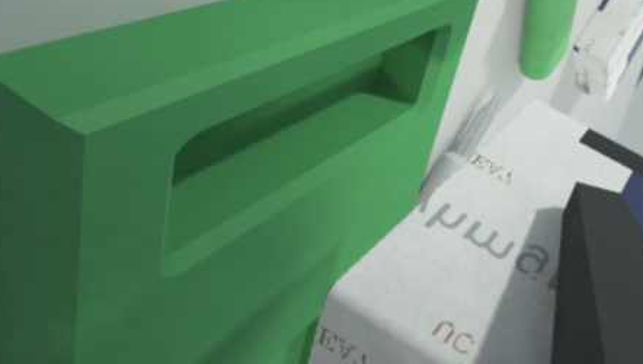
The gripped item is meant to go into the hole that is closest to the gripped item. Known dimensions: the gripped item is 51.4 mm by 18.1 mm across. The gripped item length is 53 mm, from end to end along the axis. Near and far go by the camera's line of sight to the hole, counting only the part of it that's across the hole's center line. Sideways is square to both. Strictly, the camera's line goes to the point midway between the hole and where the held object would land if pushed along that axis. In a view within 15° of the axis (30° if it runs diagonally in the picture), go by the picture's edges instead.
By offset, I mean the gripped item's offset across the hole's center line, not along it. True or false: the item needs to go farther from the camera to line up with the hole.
True

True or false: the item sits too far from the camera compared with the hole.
False

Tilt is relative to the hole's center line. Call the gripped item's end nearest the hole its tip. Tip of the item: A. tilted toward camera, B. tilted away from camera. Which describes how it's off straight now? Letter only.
A

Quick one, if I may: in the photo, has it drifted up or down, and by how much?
Down, 3.0 mm

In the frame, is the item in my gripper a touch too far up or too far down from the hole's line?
down
